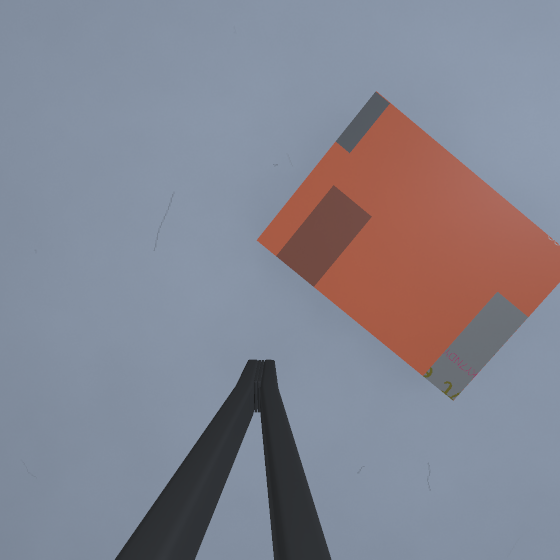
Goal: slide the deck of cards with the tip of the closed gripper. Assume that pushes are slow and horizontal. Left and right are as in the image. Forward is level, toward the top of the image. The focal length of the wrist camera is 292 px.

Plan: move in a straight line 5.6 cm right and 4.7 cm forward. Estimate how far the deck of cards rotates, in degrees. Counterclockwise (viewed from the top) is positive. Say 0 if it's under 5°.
0
